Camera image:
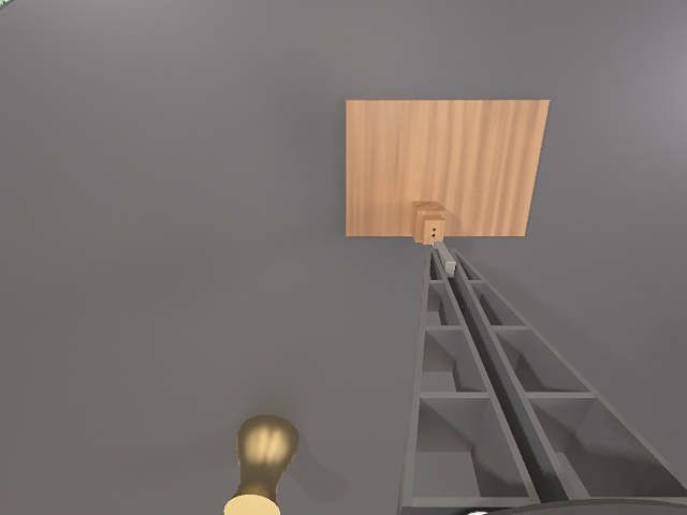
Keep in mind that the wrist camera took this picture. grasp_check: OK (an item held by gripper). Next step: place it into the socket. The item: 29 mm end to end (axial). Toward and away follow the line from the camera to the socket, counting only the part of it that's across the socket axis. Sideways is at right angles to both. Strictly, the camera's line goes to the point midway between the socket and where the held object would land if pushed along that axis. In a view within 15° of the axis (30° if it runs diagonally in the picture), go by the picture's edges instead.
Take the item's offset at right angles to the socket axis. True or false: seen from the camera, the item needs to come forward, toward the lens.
True
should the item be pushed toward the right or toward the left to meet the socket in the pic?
toward the right
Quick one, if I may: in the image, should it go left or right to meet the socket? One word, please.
right
